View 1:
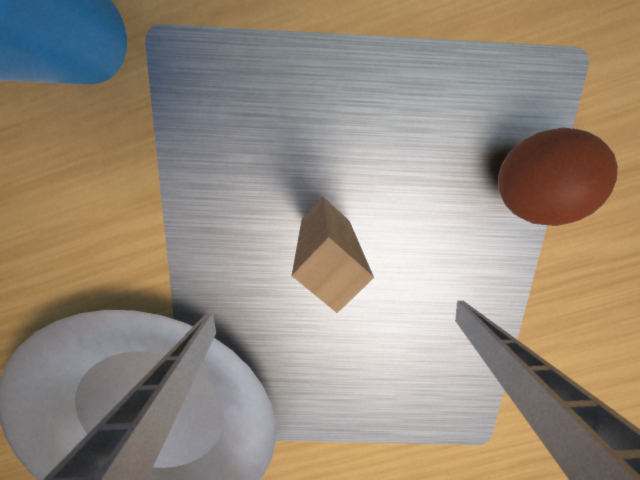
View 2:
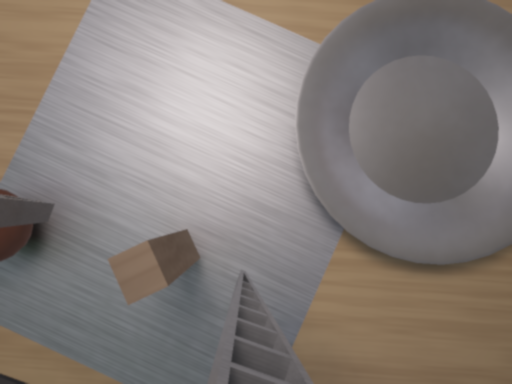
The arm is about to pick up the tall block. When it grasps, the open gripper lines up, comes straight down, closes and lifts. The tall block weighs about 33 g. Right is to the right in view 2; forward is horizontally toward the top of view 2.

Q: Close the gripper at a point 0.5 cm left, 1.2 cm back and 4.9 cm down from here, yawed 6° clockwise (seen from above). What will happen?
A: It's held firmly, and lifts cleanly.
